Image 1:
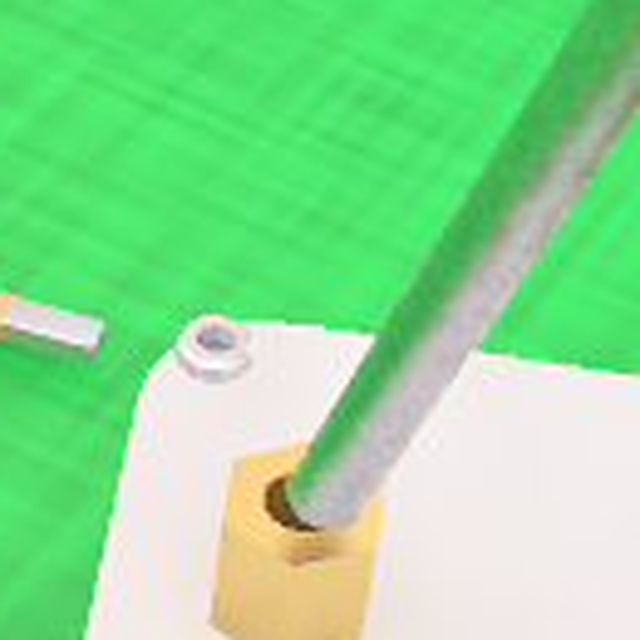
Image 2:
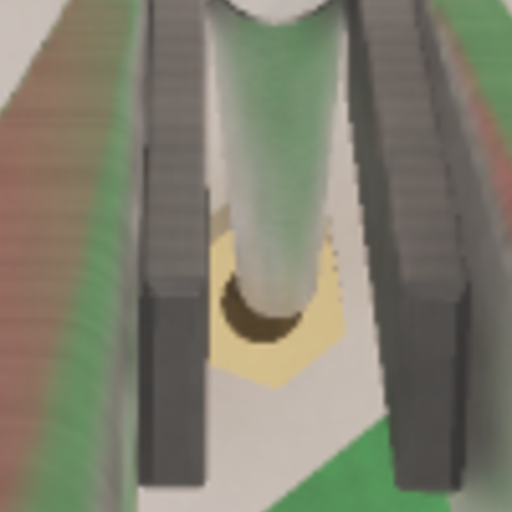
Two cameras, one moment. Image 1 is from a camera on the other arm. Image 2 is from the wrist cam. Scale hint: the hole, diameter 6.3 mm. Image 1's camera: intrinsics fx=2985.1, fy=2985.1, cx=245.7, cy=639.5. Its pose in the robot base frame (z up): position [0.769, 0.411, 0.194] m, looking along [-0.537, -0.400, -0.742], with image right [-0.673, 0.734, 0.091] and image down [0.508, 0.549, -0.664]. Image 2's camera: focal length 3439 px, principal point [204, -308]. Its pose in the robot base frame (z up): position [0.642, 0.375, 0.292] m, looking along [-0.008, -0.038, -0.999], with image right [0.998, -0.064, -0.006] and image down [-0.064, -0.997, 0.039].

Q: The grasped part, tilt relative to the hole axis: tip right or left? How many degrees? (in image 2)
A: right, 1°

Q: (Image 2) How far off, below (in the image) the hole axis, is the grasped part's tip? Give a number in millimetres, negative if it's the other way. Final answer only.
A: -2.7

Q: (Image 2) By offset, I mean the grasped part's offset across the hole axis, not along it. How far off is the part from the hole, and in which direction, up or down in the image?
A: 2.7 mm up

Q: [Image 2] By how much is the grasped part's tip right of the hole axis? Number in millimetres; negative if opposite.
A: 1.1

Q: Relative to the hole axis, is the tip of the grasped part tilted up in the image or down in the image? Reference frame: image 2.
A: down
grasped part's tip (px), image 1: [324, 495]
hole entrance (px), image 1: [304, 502]
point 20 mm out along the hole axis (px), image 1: [334, 301]
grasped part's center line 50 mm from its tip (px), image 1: [603, 72]
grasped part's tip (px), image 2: [277, 277]
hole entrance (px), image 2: [262, 302]
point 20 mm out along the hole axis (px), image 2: [266, 364]
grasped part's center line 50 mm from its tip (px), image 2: [277, 189]
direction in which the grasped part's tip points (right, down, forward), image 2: [0.02, 0.27, 0.96]
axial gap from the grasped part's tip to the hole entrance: 3.6 mm
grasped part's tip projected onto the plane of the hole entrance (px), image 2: [277, 267]
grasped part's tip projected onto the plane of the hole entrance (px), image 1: [319, 528]

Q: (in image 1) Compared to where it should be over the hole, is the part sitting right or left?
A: right

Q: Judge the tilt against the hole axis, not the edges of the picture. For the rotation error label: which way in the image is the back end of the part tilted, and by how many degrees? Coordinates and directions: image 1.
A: Right, 14°

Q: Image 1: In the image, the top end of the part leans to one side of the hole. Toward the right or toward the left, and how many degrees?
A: Toward the right, 14°

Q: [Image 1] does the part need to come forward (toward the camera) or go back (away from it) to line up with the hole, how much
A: back, 2.5 mm

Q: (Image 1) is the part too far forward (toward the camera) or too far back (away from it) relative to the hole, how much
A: too far forward, 2.5 mm
